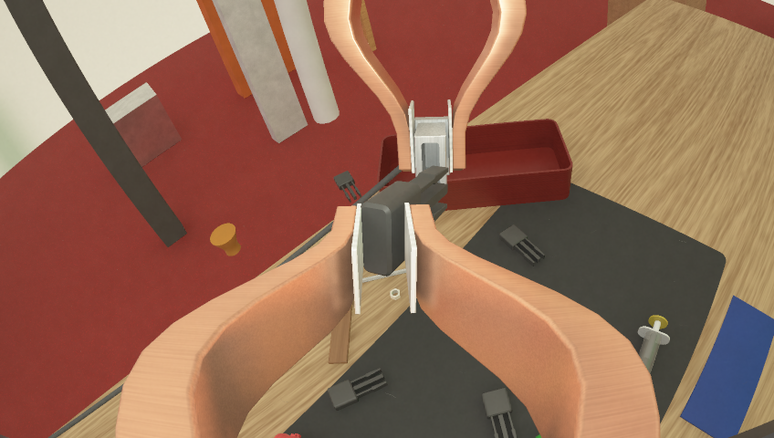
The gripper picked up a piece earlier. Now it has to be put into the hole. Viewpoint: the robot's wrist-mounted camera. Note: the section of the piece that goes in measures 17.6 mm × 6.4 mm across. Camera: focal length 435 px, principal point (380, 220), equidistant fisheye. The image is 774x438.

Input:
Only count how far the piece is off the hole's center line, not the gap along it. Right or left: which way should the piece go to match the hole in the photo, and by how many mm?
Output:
Left, 4 mm

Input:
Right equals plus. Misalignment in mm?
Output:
4 mm

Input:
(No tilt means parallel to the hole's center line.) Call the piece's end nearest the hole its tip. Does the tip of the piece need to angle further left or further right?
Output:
Further left

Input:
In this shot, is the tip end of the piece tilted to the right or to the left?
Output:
It's tilted to the right.

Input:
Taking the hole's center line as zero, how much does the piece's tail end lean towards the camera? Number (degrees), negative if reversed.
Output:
-1

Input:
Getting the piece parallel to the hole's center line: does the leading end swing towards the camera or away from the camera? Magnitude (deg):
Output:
away, 1°

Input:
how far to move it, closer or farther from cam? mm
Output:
closer, 5 mm

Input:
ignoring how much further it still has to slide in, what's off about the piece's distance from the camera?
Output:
it's too far

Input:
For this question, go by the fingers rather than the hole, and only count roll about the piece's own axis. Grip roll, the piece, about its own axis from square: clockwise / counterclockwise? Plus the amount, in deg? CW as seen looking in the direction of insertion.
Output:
0°

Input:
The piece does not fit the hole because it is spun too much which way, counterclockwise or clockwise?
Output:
clockwise

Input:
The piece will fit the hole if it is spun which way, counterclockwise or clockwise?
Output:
counterclockwise

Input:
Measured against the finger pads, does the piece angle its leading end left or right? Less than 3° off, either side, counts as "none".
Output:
right

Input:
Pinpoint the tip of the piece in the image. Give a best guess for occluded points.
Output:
(439, 187)

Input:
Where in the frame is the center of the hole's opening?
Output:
(430, 165)

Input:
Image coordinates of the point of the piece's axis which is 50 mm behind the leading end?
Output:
(375, 240)

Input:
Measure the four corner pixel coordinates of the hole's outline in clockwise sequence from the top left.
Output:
(421, 143), (439, 142), (440, 187), (422, 187)

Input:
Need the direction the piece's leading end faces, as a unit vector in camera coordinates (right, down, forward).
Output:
[0.46, -0.36, 0.81]

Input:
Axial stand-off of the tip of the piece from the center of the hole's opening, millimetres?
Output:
10 mm

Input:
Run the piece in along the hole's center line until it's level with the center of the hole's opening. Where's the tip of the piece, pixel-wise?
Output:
(440, 178)

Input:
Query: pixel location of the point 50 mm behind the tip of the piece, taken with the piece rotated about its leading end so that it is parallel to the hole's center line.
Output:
(438, 247)
